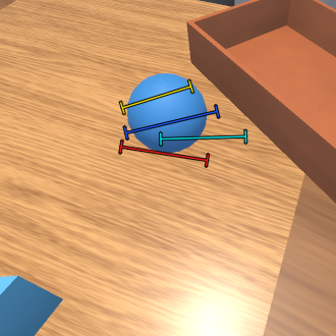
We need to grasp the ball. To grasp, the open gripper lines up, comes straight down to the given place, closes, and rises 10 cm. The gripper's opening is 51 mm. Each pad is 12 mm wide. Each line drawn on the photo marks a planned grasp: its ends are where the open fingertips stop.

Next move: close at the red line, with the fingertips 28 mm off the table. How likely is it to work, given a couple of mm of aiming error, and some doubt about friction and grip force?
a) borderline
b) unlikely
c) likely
b
